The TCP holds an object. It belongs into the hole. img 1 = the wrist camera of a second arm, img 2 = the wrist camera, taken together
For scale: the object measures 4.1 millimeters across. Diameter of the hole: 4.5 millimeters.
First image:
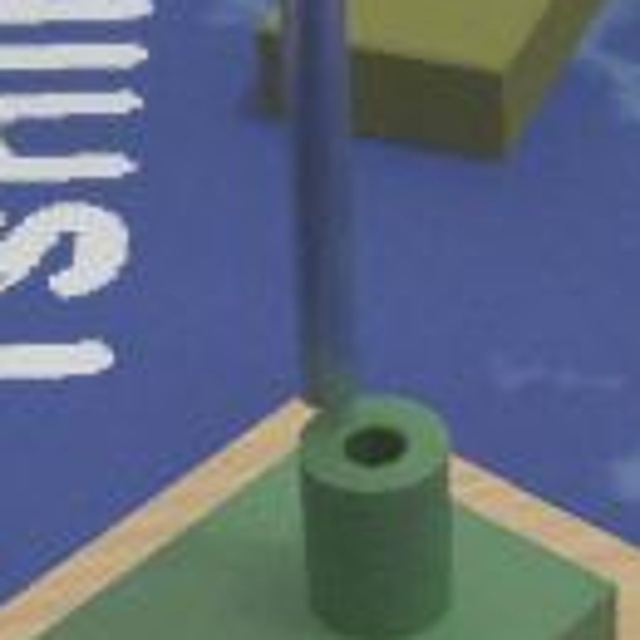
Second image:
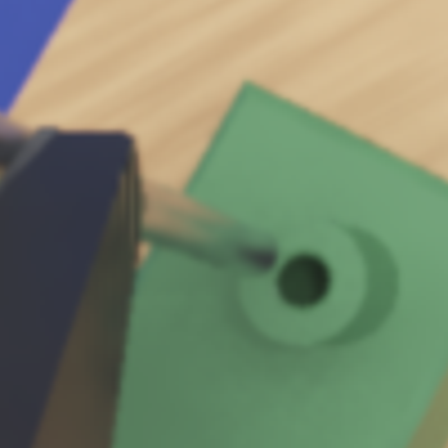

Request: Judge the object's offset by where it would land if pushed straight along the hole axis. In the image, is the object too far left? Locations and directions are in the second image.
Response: Yes
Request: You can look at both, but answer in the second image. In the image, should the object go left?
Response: No
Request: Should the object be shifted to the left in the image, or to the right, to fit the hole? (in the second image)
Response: It should be shifted to the right.
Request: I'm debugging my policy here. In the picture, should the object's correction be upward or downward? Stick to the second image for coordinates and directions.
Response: Downward
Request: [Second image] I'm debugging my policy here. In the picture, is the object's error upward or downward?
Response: Upward
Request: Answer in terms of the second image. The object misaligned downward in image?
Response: No
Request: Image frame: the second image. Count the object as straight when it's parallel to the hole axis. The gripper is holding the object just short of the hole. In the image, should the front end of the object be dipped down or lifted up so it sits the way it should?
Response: up
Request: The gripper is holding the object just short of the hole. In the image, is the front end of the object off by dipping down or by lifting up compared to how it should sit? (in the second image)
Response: down
